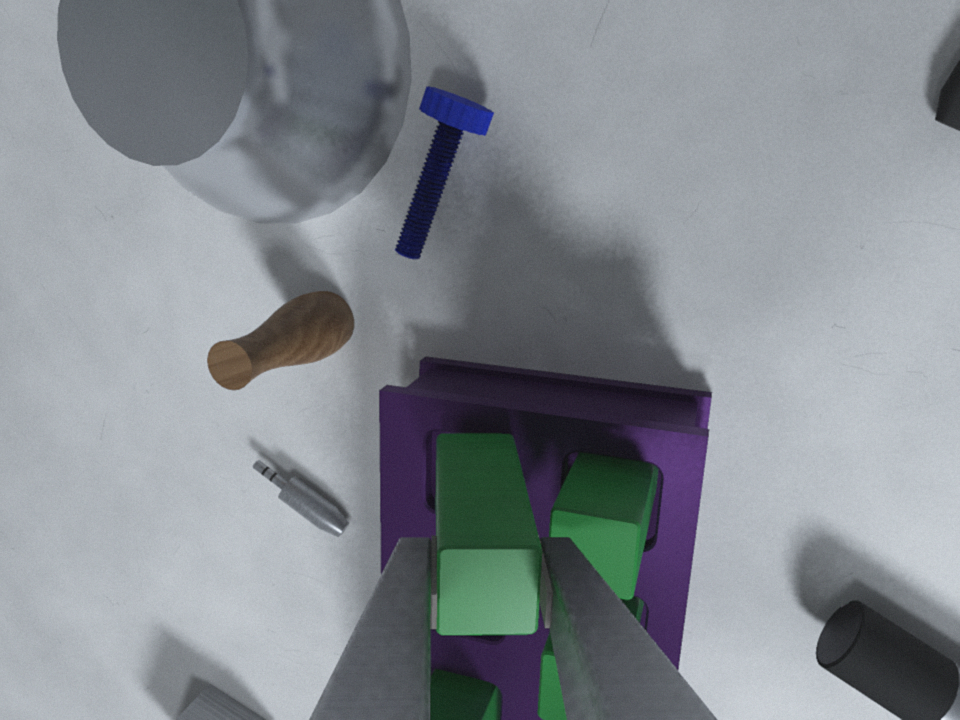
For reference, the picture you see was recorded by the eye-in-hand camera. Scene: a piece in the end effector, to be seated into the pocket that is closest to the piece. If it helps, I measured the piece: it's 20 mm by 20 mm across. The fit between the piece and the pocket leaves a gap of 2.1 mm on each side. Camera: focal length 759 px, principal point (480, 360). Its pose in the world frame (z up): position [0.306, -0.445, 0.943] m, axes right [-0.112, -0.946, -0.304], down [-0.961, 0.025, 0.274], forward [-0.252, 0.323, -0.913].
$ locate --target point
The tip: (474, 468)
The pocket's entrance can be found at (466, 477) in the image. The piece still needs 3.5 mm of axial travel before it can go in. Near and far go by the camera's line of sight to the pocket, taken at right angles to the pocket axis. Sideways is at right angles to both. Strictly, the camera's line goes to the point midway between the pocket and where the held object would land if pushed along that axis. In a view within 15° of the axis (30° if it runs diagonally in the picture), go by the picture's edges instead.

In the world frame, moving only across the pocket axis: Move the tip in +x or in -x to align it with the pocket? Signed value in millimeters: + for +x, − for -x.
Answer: -4
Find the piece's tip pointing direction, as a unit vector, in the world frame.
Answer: [0.05, 0.35, -0.93]
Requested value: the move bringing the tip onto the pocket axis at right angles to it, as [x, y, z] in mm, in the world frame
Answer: [-4.4, 3.8, 0.0]
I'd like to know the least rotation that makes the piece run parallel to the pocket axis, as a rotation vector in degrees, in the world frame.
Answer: [-21, 3, 0]
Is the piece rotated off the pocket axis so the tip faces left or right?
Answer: left
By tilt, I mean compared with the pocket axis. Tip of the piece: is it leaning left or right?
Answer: Left.
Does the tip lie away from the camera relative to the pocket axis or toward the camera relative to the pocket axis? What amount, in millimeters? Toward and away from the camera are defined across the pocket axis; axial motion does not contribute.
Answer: toward, 6 mm
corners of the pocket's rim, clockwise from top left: (425, 429), (512, 442), (508, 525), (424, 510)
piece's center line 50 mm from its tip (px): (486, 576)
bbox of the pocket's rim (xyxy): [424, 429, 512, 525]
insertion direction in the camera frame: [0.30, -0.27, 0.91]
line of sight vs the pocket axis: 31°
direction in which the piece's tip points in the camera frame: [-0.06, -0.30, 0.95]
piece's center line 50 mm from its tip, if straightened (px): (397, 568)
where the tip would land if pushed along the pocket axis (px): (478, 462)
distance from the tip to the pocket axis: 6 mm
